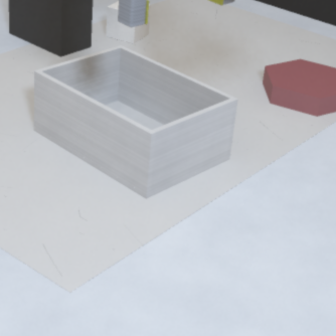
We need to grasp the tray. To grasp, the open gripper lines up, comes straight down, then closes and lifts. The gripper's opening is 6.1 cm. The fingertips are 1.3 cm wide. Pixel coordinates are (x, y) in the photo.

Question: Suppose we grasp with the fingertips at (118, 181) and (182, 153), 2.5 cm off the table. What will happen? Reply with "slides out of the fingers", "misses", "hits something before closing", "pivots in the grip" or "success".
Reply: hits something before closing
